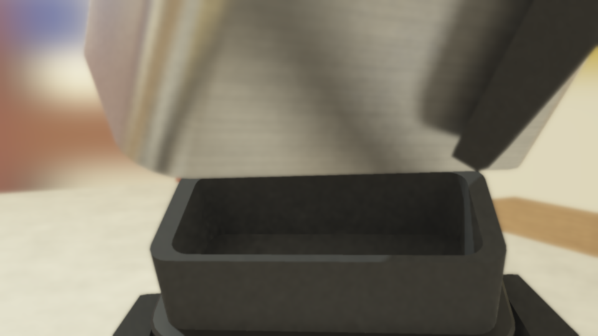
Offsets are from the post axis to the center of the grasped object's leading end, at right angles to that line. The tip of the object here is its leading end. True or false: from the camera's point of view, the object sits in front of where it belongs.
True
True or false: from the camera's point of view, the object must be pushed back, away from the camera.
True
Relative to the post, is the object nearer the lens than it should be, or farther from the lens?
Nearer
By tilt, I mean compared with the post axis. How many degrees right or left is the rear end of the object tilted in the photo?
22° right.
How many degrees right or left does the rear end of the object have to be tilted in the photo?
22° left.
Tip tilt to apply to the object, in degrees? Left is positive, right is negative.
-22°
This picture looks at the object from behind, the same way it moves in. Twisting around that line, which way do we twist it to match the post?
Clockwise.
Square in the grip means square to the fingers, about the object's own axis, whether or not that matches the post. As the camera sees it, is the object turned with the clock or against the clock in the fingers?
with
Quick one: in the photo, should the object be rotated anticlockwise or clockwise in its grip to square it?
It should be rotated anticlockwise in its grip.
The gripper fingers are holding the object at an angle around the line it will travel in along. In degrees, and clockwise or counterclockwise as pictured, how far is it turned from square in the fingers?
29 degrees, clockwise
